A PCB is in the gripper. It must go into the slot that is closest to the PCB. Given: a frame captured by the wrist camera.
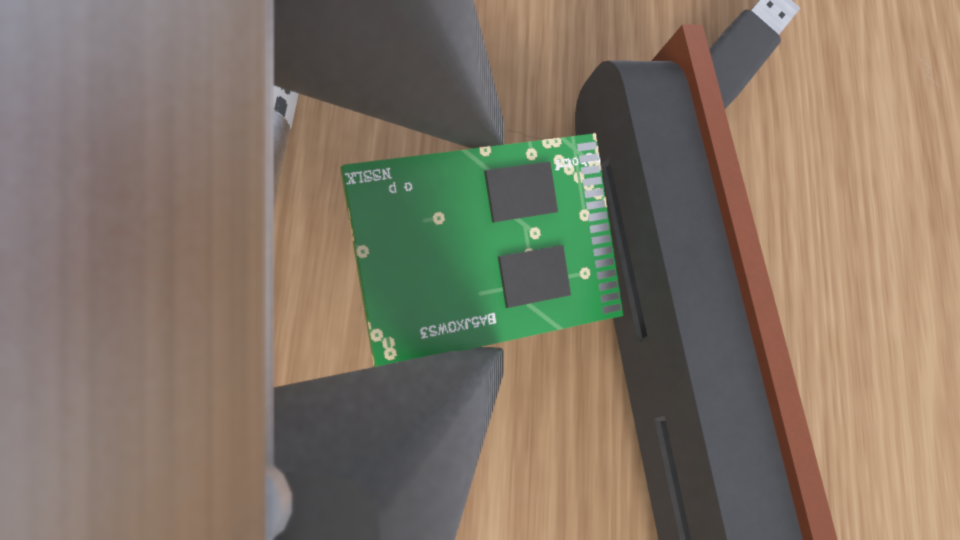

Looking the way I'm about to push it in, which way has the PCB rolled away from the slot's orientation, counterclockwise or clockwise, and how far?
Clockwise, 18°.

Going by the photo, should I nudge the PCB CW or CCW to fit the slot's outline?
Nudge it 18° CCW.

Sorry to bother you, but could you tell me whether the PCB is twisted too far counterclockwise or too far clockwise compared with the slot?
Clockwise

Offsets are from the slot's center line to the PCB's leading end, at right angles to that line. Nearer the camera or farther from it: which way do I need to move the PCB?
Farther from it.

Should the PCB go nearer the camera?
No

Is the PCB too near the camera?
Yes

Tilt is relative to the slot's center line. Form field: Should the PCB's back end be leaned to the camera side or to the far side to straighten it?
The back end should be leaned 4° to the far side.

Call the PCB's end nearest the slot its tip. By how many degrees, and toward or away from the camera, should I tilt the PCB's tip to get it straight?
4 degrees, toward the camera.

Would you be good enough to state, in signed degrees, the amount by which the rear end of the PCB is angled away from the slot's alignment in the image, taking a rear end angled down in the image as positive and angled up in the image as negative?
+6°

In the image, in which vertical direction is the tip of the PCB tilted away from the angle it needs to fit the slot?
Up

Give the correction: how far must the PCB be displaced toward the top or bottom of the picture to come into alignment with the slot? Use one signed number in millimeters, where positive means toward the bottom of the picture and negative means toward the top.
+4.1 mm

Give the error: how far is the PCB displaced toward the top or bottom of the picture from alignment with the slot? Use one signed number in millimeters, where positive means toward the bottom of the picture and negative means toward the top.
-4.1 mm

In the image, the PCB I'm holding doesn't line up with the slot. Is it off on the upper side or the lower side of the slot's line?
upper
